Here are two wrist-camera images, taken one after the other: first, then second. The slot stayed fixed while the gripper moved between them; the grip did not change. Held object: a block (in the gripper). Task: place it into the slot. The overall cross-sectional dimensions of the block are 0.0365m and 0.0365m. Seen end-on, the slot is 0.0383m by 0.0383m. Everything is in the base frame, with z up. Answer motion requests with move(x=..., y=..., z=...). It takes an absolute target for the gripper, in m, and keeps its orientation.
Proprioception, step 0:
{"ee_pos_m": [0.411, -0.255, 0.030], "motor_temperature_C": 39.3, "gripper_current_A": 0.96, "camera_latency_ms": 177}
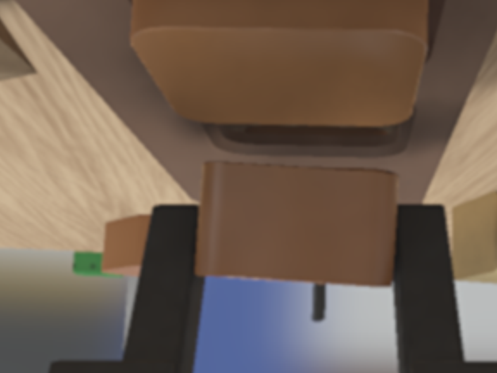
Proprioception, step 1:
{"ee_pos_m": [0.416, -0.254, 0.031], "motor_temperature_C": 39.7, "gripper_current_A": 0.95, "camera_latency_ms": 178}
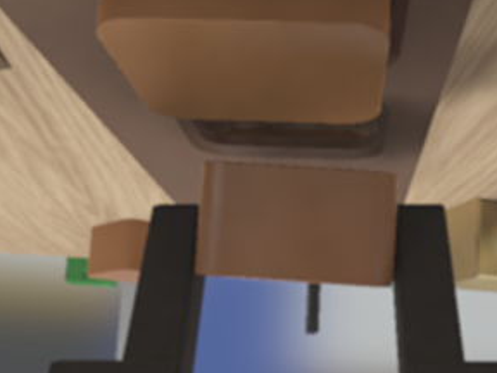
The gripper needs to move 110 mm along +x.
move(x=0.526, y=-0.254, z=0.031)
